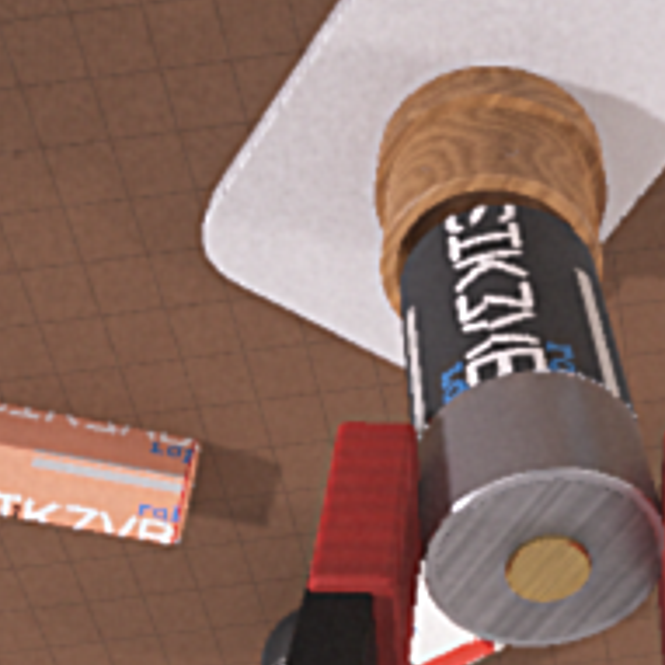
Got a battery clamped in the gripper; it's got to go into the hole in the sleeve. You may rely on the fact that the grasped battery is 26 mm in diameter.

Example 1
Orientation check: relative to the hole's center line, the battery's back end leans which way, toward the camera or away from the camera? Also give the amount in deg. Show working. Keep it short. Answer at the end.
If it were straight, the battery would be seen about 34° from end-on
It's seen about 36° from end-on
Its back end leans 36 - 34 = 2° away from the camera, so its leading end points toward the camera
Final answer: 2° away
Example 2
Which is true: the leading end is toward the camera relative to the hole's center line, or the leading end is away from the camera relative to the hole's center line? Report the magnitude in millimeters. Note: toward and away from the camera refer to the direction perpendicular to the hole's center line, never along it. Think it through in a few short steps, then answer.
Leading end at (498, 286), hole at (491, 271)
Gap along the axis ≈ 14.8 mm
Pushed straight in, it lands at (497, 226)
Its miss has a component of 44.3 px toward the camera
Scale that way ≈ 5.96 px/mm
Offset = 44.3 / 5.96 = 7.4 mm
Final answer: 7.4 mm toward
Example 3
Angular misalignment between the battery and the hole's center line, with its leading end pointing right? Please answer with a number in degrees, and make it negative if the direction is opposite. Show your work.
Leading end at (498, 286)
50 mm back along its center line: (547, 563)
If it were straight, that would be at (501, 558)
The difference has a component of 46.2 px right
At about 9.59 px/mm, that's 46.2 / 9.59 = 4.8 mm
Its back end leans asin(4.8 / 50) = 6° that way, so its leading end points left
Final answer: -6
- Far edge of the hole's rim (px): (492, 348)
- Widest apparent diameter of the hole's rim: 191 px
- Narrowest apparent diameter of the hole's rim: 158 px
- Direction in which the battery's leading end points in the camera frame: [-0.14, -0.56, 0.81]
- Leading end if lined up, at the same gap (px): (491, 332)
